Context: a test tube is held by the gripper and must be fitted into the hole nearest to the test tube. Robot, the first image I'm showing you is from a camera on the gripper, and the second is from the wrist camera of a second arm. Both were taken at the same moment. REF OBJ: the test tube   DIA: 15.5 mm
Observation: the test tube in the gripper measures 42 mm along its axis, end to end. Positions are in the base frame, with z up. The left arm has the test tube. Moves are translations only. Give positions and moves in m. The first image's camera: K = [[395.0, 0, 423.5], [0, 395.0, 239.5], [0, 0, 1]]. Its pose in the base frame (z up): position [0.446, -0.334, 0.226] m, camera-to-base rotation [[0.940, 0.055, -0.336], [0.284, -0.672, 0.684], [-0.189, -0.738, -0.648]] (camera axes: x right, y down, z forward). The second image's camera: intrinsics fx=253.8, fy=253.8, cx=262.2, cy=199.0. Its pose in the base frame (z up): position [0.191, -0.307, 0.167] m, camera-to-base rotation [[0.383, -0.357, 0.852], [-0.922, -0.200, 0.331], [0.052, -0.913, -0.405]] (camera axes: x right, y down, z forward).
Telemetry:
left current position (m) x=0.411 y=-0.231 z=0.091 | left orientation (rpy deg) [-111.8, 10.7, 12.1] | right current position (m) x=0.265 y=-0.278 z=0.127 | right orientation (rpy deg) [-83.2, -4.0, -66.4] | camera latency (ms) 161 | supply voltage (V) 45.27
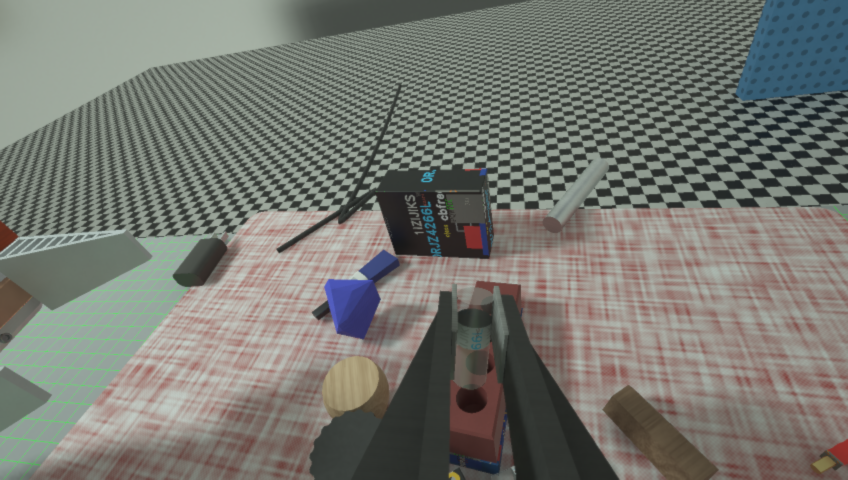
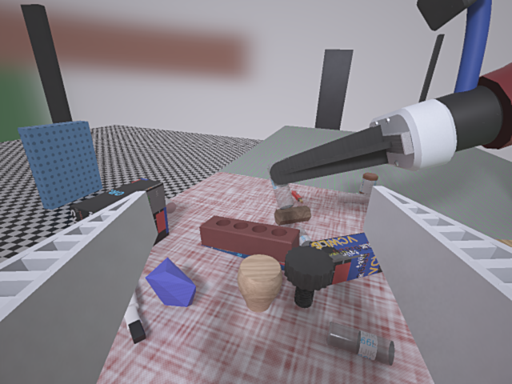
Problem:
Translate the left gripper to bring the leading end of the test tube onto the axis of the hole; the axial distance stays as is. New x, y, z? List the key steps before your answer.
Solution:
Now at x=0.411 y=-0.231 z=0.091
Move by x=-0.003 y=0.007 z=-0.001
x: 0.411 - 0.003 = 0.408
y: -0.231 + 0.007 = -0.224
z: 0.091 - 0.001 = 0.090
So: x=0.408 y=-0.224 z=0.090

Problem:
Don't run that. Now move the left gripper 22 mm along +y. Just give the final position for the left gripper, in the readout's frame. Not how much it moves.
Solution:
x=0.411 y=-0.209 z=0.091
